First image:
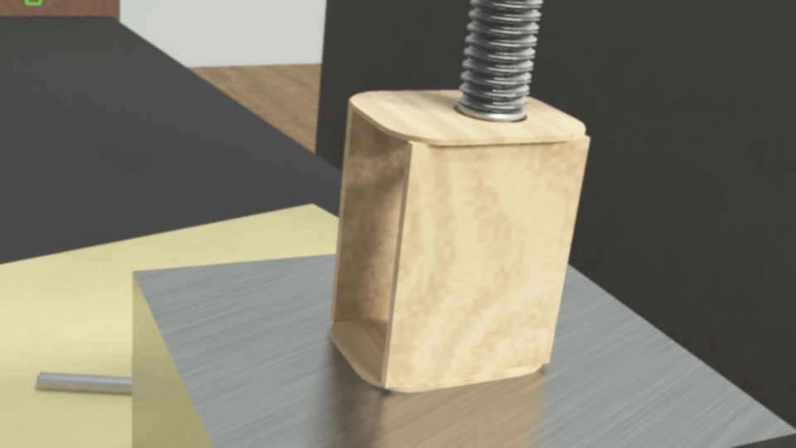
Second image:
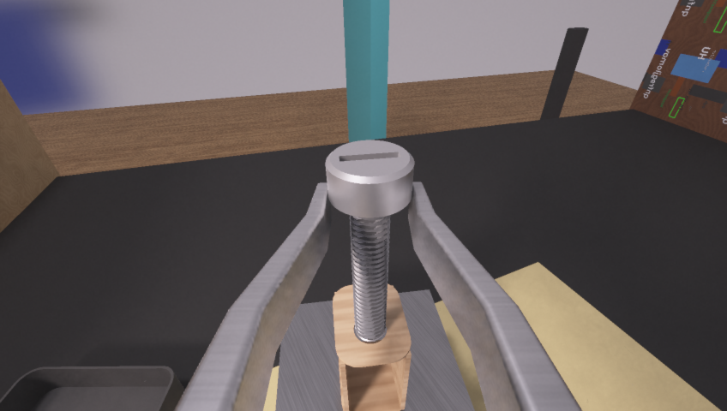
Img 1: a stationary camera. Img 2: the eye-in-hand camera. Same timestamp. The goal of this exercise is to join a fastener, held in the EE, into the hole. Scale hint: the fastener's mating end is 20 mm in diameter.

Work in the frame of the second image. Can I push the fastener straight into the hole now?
Yes. It's lined up and straight, so slide it straight in.

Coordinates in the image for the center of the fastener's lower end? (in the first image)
x=490, y=112

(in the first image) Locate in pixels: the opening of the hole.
x=490, y=112

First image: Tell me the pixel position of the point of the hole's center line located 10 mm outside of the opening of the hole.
x=495, y=77

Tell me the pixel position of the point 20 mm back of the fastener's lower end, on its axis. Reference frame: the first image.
x=500, y=41

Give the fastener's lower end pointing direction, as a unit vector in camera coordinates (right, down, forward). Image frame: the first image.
[-0.10, 0.93, 0.37]

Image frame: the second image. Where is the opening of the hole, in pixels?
x=370, y=328

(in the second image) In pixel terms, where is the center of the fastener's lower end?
x=370, y=328

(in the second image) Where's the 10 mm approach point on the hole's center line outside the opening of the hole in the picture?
x=370, y=318

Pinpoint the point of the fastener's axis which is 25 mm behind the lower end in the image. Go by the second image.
x=370, y=303

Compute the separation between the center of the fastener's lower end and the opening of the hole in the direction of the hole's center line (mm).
0.1 mm

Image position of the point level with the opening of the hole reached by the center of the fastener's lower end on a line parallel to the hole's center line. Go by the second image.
x=370, y=328

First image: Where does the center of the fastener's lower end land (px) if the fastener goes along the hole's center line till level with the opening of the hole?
x=490, y=112
